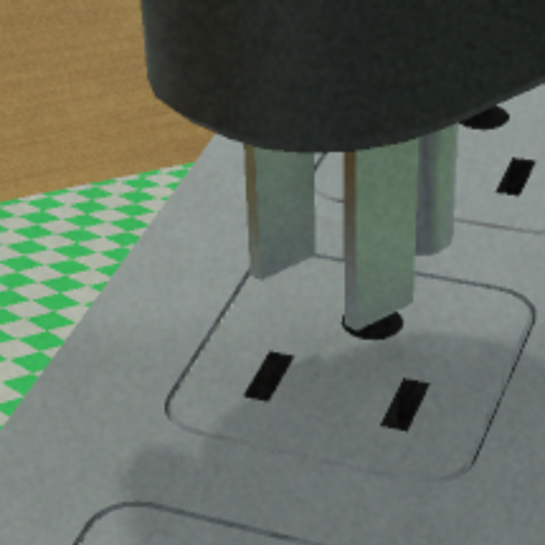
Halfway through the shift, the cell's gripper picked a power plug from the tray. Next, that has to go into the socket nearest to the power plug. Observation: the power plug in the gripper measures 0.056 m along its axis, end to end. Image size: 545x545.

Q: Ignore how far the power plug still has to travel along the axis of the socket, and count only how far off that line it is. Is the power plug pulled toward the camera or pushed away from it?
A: pushed

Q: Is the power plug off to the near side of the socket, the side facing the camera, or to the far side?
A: far

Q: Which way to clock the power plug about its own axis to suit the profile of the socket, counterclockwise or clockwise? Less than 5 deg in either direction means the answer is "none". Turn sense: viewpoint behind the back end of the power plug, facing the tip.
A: Counterclockwise

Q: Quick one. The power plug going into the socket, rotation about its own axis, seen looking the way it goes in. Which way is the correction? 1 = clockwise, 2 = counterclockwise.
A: 2

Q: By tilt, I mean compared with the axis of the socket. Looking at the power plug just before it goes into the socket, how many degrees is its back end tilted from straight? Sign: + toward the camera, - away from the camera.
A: -4.8°

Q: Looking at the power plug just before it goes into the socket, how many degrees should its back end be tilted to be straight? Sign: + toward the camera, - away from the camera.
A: +4.8°

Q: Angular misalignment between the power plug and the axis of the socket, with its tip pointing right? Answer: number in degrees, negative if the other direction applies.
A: 4.9

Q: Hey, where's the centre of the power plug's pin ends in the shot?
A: (374, 270)

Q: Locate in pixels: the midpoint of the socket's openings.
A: (353, 357)

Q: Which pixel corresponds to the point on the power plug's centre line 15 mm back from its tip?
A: (376, 99)

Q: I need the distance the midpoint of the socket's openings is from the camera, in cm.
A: 14.7 cm

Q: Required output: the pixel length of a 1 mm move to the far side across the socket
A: 6.6

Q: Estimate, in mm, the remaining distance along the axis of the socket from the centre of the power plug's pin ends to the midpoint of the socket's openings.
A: 8.1 mm

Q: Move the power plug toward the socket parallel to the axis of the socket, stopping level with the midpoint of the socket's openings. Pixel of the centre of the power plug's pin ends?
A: (366, 348)
